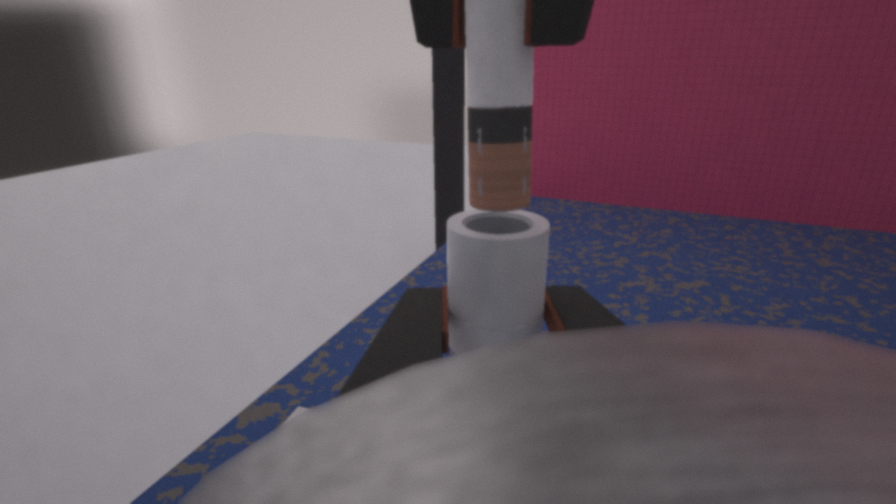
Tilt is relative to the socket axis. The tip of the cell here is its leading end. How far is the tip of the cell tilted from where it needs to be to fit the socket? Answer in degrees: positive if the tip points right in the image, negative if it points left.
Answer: +2°

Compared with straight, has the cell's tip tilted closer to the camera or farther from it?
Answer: Closer to the camera.

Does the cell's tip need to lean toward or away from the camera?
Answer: It needs to lean away from the camera.

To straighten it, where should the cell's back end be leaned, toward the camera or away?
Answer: It should be leaned toward the camera.

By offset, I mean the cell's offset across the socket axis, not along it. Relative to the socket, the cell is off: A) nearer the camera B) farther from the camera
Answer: B

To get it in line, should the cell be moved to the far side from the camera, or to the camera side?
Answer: To the camera side, 1.0 mm.
